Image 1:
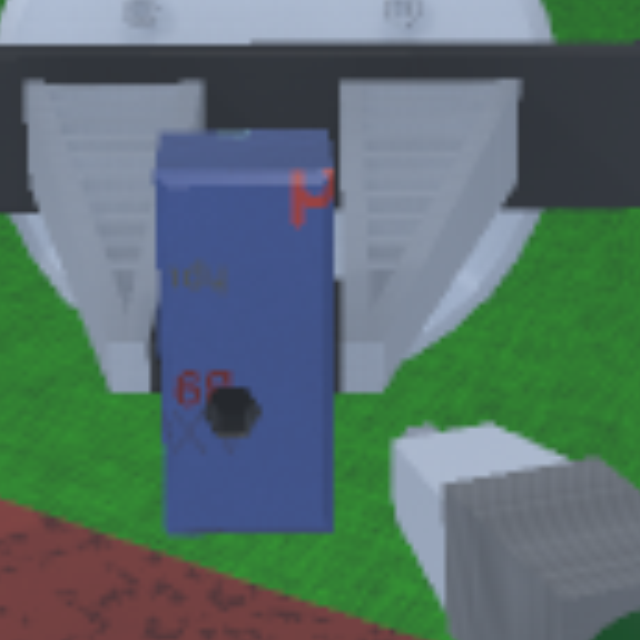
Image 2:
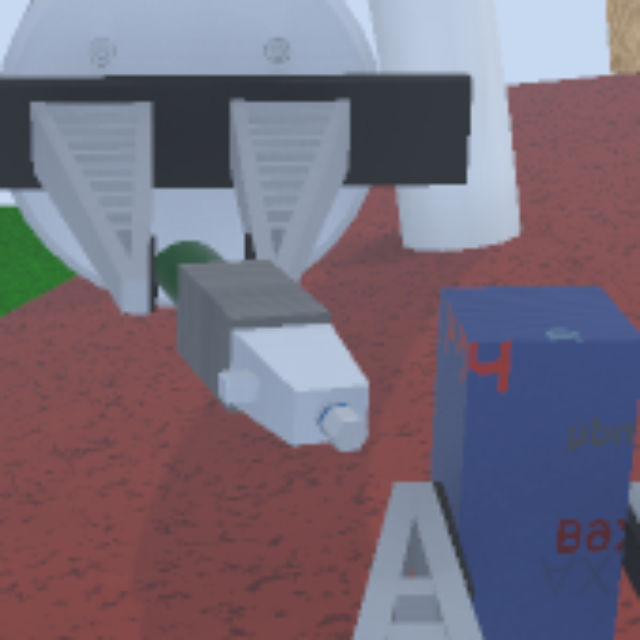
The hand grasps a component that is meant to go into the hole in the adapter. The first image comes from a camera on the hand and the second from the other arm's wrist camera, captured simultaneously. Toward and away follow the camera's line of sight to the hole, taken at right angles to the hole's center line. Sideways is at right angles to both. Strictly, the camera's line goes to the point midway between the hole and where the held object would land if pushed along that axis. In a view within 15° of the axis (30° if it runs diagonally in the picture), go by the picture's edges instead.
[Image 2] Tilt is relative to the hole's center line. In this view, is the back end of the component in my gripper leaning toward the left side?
Yes
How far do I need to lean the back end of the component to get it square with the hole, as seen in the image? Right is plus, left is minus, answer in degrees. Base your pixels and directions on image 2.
14.9°
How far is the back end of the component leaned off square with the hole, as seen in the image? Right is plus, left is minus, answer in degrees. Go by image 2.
-14.9°
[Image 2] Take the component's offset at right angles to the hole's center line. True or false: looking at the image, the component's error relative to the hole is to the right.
False
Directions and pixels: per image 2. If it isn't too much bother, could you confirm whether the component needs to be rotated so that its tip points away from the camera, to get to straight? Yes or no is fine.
No
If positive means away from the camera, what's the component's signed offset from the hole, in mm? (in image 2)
-6.6 mm
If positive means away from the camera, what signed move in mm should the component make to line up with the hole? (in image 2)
+6.6 mm
